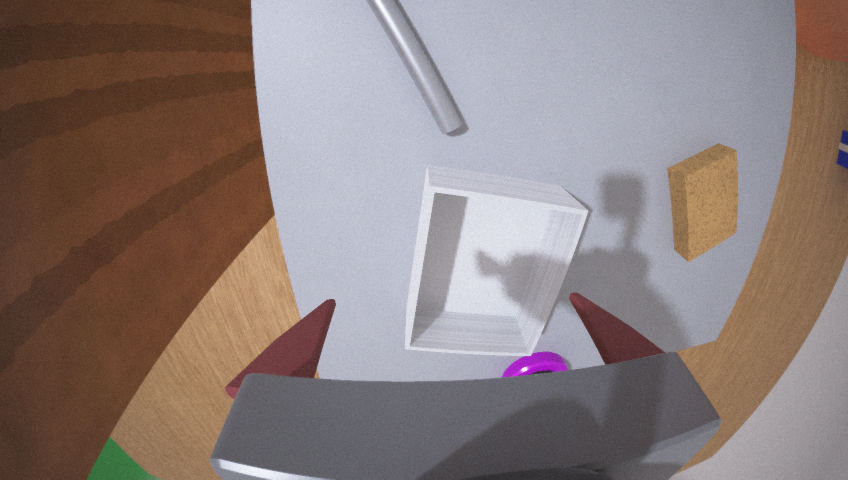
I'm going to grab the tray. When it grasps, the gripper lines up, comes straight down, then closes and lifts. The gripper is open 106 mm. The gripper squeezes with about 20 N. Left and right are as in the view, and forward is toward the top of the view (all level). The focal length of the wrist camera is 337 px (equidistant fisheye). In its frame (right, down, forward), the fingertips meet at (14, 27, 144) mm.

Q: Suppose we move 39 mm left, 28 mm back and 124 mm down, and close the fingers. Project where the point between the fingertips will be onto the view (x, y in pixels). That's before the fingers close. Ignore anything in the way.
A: (390, 234)

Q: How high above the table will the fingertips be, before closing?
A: 39 mm

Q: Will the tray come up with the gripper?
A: Yes.

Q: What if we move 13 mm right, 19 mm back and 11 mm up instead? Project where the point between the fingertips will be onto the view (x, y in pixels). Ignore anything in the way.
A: (484, 349)

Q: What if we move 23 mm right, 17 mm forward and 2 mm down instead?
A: (511, 264)

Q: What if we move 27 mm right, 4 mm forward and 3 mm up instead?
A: (518, 297)

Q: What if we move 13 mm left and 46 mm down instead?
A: (425, 251)
